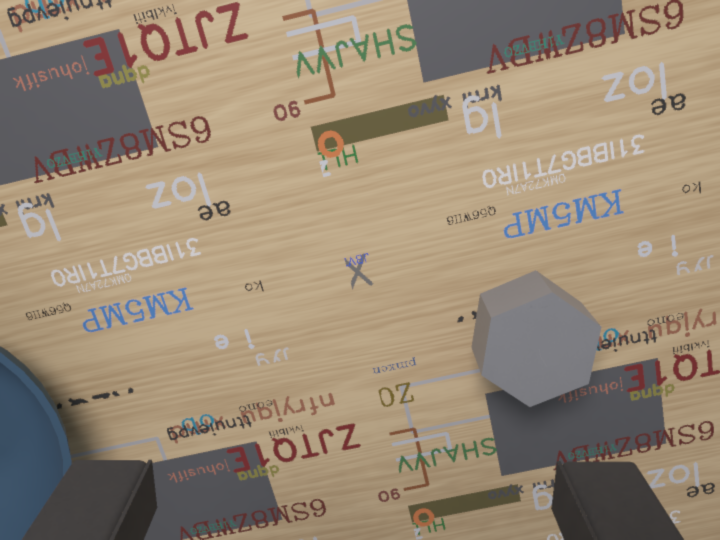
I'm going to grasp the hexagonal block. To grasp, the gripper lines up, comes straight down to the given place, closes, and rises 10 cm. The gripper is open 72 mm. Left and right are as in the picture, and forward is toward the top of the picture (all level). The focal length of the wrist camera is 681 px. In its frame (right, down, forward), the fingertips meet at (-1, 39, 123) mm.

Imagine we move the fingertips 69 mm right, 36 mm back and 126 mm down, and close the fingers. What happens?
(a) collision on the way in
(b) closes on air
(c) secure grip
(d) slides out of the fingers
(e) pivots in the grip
c

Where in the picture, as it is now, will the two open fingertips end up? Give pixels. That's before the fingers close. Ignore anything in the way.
(445, 352) and (638, 353)

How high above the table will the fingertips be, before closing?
11 mm
